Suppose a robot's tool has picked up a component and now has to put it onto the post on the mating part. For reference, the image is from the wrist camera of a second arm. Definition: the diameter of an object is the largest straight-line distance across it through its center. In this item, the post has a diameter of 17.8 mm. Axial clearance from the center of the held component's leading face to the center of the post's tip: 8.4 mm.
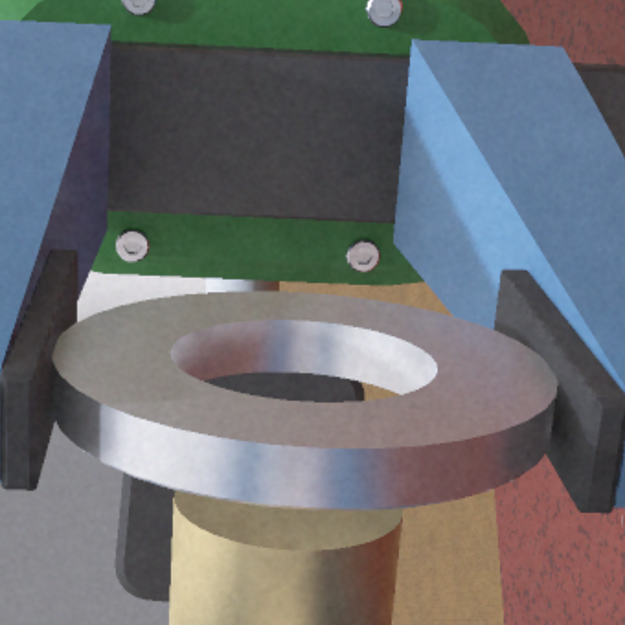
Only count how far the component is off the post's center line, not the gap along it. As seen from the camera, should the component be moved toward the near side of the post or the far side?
far
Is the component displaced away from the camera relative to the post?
No
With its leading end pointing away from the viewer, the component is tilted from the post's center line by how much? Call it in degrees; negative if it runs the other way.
0
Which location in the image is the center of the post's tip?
(288, 501)
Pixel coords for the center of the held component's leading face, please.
(299, 413)
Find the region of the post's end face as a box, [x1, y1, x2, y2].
[174, 459, 402, 550]
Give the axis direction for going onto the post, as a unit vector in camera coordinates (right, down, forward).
[-0.05, 0.92, 0.38]
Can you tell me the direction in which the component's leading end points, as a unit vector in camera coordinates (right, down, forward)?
[-0.05, 0.92, 0.38]
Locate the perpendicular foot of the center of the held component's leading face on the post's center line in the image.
(295, 399)
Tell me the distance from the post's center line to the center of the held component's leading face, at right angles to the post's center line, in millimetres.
3.1 mm
